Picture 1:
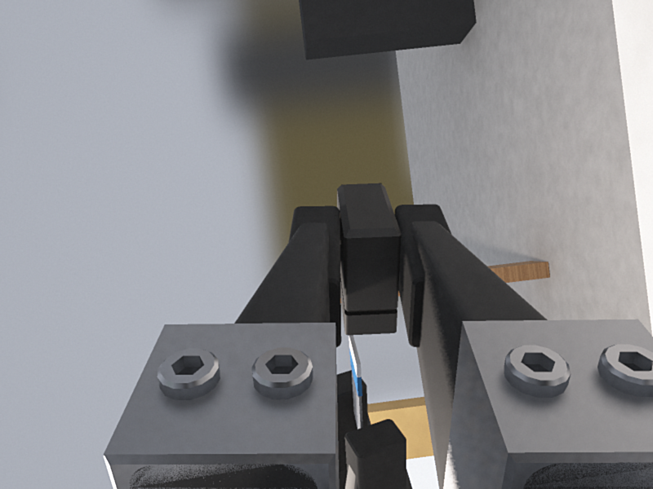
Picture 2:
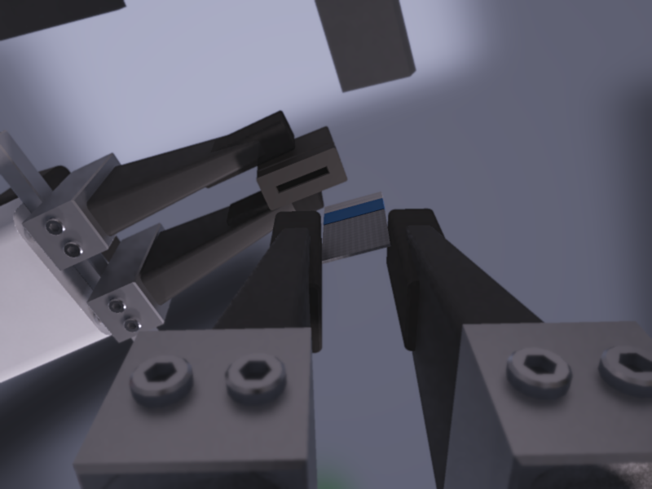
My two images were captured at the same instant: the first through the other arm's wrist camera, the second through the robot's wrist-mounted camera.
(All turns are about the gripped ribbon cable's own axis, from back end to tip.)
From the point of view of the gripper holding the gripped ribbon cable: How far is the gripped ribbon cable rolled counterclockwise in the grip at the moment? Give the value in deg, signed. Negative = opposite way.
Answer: 16.2

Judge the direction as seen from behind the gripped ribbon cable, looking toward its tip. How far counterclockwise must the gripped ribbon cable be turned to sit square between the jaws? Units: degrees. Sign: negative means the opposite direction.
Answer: -16.2
